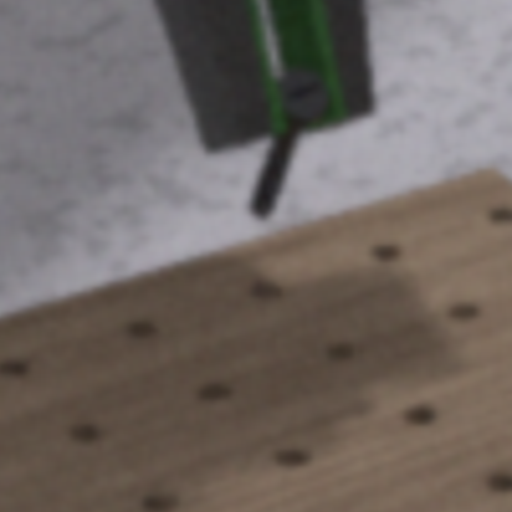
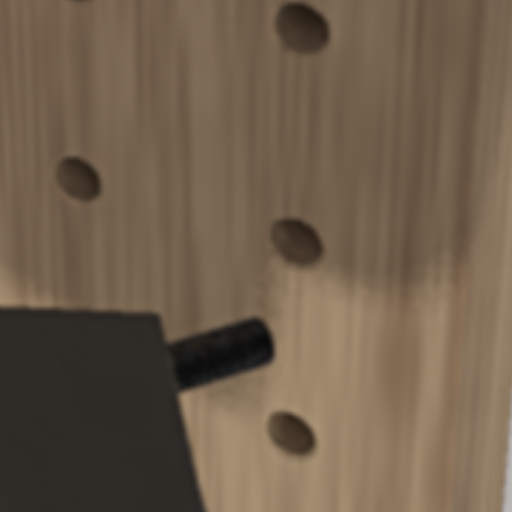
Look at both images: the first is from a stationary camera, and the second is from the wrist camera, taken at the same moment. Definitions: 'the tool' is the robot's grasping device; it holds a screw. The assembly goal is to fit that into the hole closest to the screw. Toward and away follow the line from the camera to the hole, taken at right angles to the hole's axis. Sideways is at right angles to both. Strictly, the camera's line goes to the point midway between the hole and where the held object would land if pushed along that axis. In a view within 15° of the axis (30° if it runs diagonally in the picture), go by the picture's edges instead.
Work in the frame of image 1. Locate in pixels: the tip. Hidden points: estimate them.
(260, 208)
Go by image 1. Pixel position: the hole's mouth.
(265, 289)
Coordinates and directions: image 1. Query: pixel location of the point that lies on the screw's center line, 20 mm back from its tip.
(286, 136)
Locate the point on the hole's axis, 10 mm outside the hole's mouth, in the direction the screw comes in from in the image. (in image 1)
(264, 227)
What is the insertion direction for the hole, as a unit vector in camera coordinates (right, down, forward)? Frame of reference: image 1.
[0.02, 0.79, 0.62]
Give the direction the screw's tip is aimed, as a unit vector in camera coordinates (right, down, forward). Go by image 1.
[-0.18, 0.34, 0.92]
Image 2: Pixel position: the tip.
(262, 340)
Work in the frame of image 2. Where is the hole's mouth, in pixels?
(294, 243)
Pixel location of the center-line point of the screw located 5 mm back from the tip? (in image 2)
(209, 356)
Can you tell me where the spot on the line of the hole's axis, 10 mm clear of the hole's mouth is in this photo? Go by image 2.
(250, 312)
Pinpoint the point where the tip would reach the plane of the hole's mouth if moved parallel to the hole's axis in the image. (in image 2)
(314, 254)
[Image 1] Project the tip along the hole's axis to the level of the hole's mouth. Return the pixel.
(262, 282)
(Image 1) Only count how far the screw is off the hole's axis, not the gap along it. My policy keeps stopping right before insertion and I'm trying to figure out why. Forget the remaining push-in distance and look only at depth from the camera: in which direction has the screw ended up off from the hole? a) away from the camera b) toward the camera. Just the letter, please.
a
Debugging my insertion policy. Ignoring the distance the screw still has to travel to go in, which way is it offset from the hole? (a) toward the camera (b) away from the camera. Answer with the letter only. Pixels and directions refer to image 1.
b
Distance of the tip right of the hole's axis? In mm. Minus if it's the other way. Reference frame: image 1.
-0.5
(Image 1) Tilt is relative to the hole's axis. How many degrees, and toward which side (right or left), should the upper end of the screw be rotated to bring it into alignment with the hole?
11° to the left
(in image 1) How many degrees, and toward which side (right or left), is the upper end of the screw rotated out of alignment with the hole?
11° to the right
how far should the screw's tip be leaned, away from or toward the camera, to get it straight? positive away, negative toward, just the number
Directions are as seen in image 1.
-32°
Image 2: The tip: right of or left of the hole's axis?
right
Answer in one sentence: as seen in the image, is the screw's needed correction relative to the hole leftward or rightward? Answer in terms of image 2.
Its needed correction is leftward.
